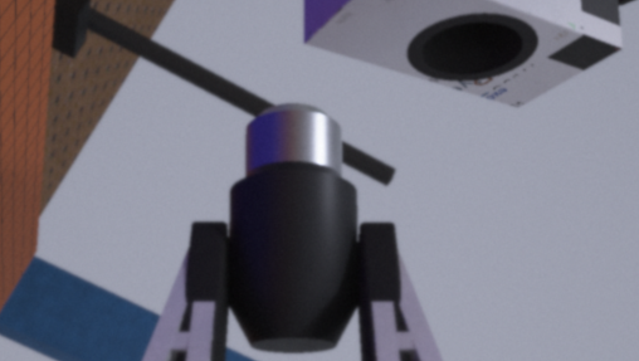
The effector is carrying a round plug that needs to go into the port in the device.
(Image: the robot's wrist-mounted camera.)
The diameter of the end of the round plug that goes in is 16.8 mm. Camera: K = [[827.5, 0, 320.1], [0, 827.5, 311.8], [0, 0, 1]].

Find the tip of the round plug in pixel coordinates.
(293, 118)

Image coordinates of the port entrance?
(471, 49)

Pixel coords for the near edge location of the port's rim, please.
(476, 21)

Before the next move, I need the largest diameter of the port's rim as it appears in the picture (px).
102

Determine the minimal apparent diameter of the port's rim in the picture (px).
51

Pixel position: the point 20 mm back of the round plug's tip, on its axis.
(293, 227)

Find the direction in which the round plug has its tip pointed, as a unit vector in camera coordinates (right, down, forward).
[-0.01, -0.98, 0.22]

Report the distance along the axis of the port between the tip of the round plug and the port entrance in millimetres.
10.9 mm

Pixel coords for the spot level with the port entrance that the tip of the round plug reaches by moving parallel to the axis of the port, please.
(293, 62)

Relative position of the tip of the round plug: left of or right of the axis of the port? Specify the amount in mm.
31.3 mm left

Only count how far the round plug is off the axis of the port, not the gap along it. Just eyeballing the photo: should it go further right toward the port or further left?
It should go further right.

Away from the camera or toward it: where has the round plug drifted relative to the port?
Away from it

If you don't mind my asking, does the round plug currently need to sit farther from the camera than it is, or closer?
closer

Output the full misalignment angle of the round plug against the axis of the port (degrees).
0
